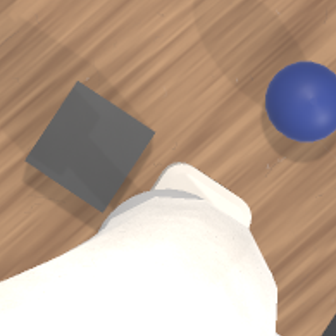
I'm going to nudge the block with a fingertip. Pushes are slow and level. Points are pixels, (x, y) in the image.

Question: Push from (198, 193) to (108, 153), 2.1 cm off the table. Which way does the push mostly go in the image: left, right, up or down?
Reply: left

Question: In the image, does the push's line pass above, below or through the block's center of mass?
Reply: Through it

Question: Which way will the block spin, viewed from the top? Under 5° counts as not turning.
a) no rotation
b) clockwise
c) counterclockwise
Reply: a
